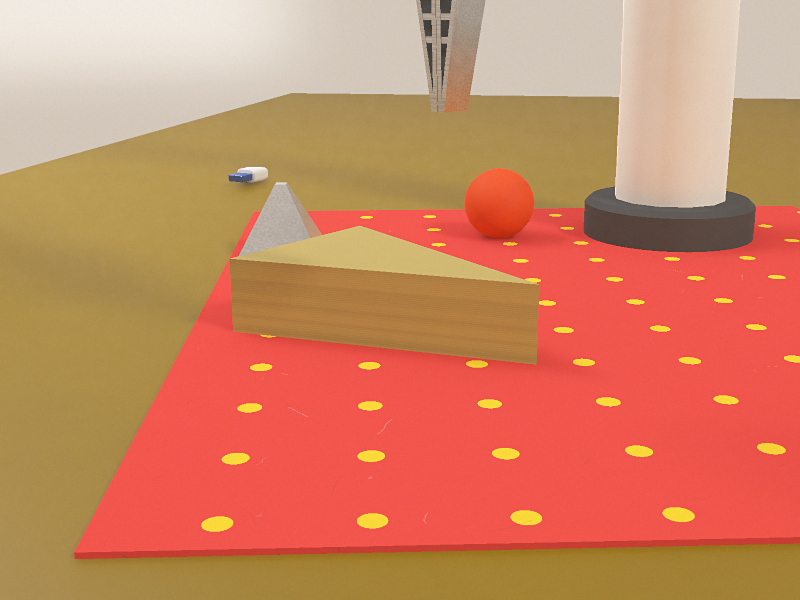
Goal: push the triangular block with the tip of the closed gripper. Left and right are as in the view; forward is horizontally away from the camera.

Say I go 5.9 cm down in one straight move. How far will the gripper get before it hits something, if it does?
All the way
